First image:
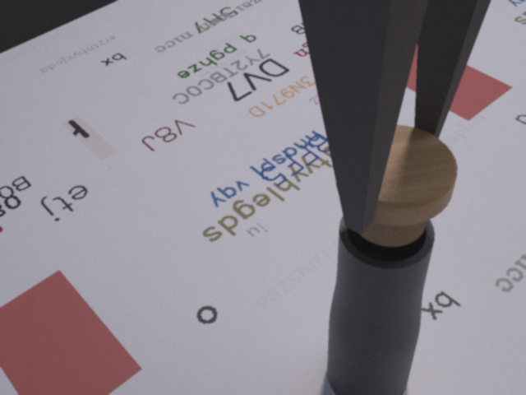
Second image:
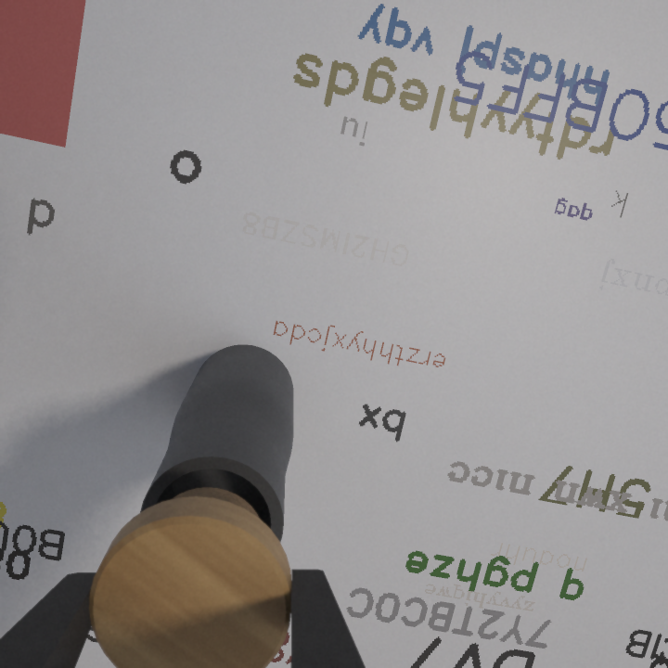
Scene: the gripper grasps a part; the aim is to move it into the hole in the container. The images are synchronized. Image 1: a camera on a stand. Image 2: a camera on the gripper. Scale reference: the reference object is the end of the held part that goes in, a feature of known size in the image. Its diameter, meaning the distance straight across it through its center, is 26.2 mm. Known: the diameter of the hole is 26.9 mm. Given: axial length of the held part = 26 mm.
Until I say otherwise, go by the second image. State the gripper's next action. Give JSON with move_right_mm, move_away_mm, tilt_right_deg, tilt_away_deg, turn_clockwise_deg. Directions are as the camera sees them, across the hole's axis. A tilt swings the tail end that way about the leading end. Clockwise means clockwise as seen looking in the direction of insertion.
{"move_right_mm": 0.0, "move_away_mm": -0.2, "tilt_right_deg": 0, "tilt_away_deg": 0, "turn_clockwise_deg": 0}
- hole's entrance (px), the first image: [386, 230]
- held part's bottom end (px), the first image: [388, 217]
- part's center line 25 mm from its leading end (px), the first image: [396, 164]
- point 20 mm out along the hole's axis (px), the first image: [391, 190]
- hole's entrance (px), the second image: [211, 524]
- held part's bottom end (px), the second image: [208, 540]
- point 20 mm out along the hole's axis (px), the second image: [200, 571]
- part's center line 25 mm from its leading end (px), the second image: [191, 608]
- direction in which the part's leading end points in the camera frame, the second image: [-0.04, -0.20, 0.98]
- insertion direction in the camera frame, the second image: [-0.04, -0.20, 0.98]
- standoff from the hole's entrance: 6.8 mm
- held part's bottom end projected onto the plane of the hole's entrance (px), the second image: [211, 525]
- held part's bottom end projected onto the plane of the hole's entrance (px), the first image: [387, 230]
